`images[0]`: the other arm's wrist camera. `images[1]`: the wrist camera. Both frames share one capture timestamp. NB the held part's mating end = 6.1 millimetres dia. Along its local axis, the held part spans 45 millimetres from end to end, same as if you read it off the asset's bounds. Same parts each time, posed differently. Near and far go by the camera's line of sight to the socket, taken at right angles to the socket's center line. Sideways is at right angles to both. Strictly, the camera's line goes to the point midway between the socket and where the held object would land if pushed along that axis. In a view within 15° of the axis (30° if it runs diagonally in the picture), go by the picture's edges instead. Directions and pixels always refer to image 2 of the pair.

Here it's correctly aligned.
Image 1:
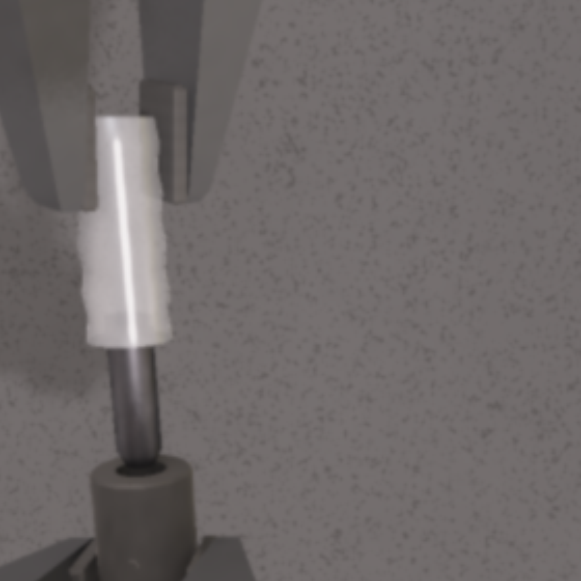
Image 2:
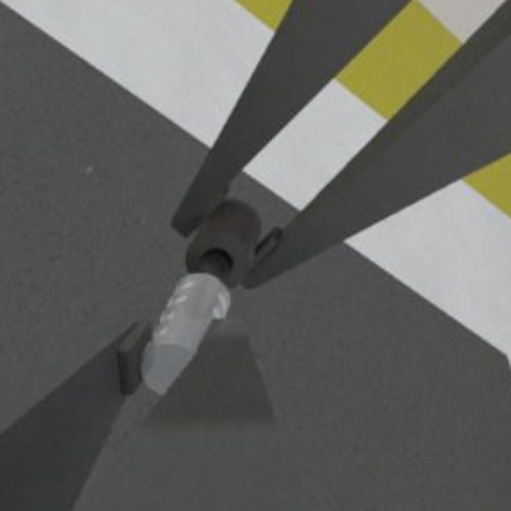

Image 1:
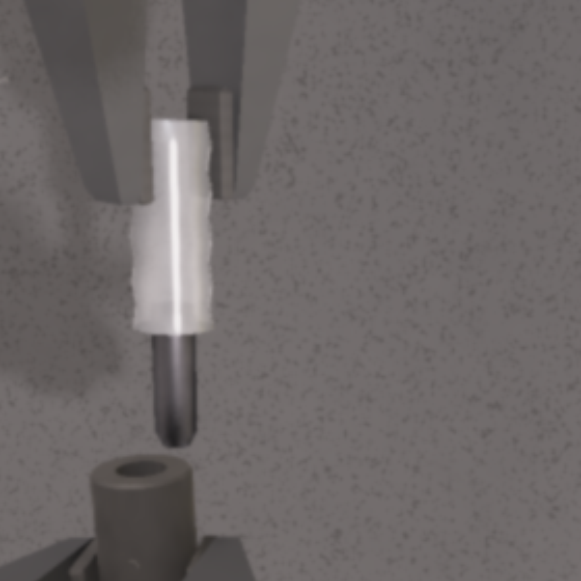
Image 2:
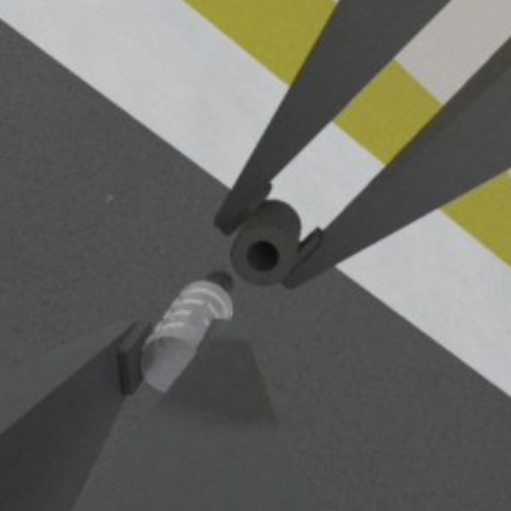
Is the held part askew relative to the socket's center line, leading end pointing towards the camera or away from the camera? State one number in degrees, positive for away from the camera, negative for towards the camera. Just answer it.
+1

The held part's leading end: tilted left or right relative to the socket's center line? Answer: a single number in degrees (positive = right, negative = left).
+2

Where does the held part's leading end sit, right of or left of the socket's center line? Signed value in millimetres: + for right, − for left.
-6

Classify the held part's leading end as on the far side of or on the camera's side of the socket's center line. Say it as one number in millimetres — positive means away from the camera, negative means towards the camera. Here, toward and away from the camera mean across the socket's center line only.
+8

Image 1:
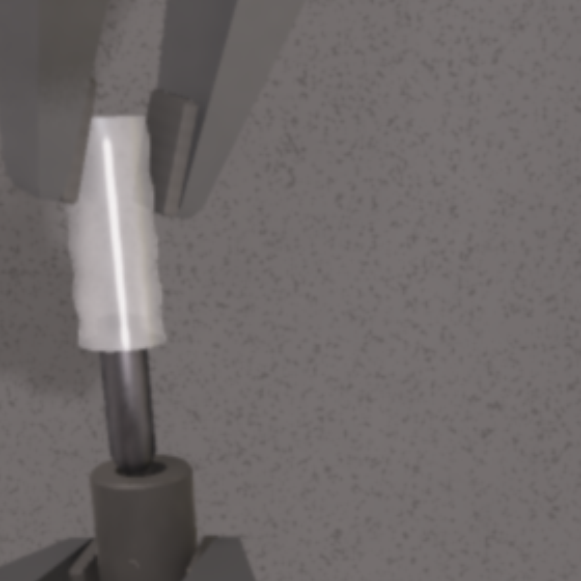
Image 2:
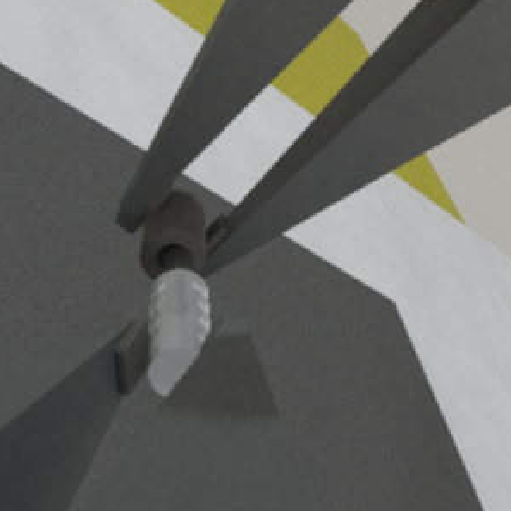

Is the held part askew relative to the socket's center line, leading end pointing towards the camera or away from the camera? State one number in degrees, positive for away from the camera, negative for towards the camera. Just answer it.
0

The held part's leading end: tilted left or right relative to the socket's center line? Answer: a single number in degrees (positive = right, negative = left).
-1

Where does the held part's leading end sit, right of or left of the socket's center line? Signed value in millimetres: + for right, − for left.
+1

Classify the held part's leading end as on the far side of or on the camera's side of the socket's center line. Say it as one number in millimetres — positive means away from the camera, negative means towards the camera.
-1

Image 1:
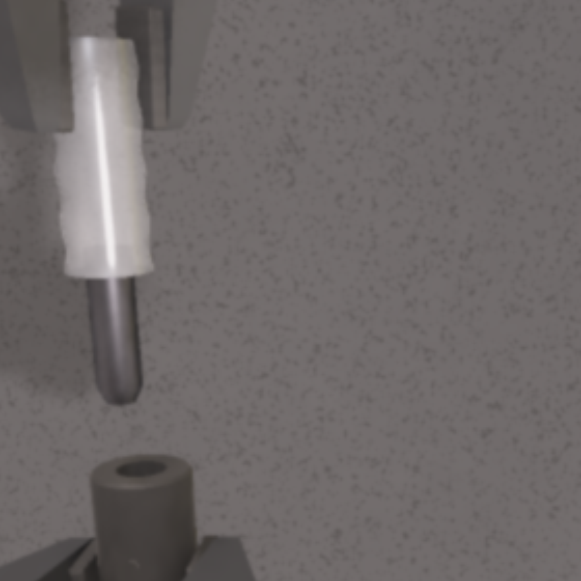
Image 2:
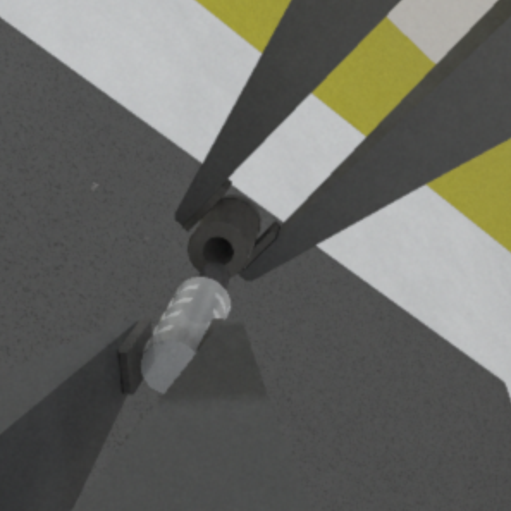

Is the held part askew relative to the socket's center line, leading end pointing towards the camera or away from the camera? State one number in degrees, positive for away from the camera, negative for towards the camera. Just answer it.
0

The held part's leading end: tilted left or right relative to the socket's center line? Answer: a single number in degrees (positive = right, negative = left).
0

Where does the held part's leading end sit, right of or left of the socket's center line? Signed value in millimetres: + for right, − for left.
+2

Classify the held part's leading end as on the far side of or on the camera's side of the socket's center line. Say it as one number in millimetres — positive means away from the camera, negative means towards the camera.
+1

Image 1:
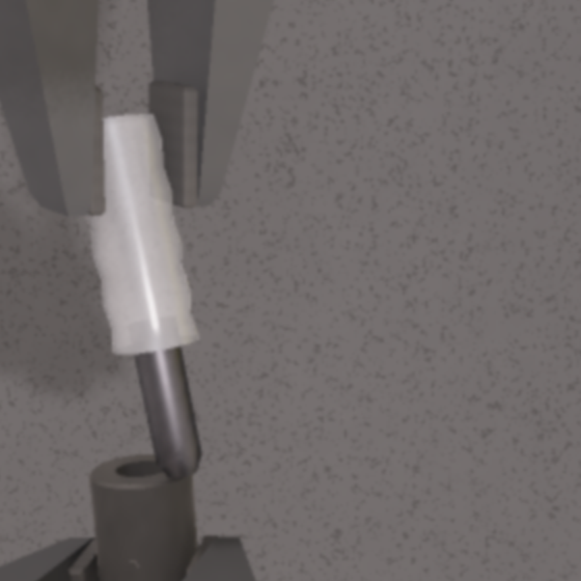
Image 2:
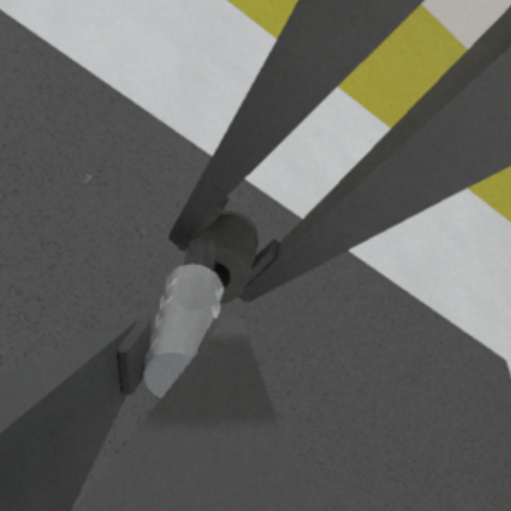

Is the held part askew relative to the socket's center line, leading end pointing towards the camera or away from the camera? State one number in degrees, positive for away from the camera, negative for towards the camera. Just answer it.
-5

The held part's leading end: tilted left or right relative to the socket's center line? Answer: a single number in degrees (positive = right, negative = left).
-6

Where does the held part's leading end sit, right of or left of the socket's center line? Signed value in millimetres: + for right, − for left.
-5

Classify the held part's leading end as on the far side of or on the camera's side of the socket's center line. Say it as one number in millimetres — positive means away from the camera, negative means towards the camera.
-6
